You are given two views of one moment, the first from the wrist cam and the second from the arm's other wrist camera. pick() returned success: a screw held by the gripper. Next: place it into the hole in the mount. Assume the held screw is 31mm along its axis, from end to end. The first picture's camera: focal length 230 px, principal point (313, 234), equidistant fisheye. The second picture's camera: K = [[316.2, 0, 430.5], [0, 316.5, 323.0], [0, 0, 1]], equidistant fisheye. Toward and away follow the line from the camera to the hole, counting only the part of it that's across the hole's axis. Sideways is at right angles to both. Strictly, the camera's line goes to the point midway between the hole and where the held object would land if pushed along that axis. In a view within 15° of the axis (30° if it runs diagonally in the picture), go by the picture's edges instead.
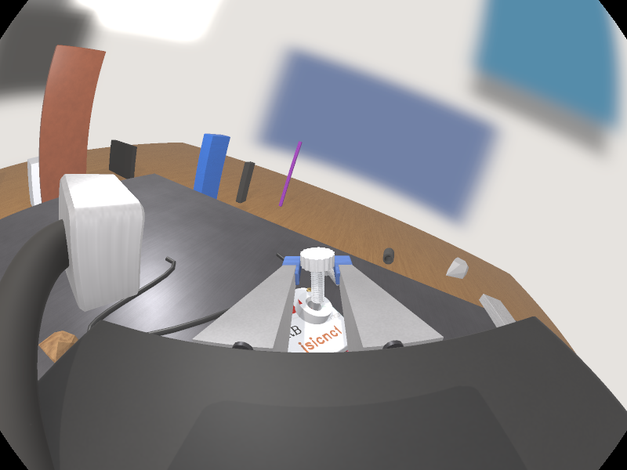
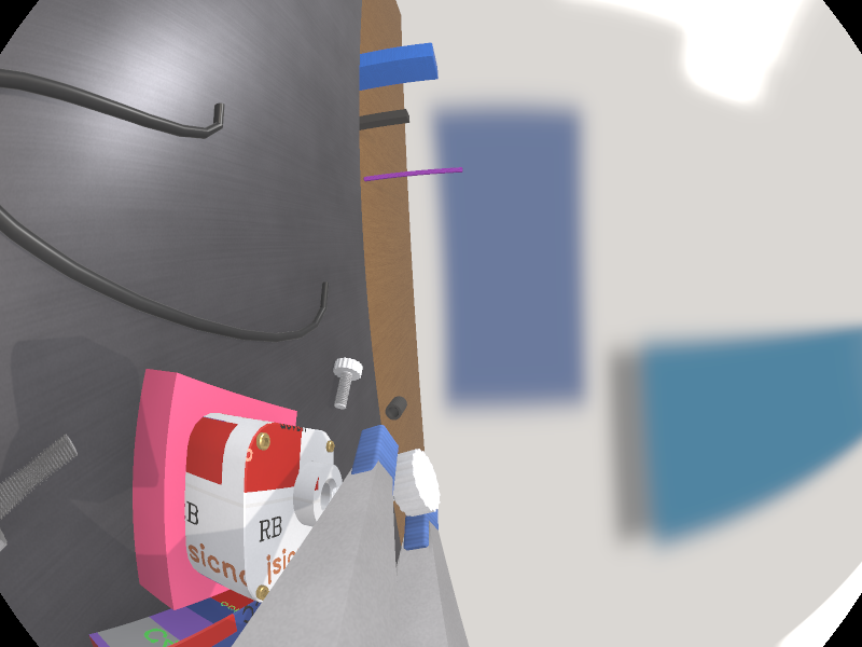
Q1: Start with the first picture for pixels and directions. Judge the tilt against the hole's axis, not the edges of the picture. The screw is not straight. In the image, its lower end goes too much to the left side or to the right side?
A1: right

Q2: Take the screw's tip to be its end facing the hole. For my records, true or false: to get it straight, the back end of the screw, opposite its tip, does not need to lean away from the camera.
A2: True
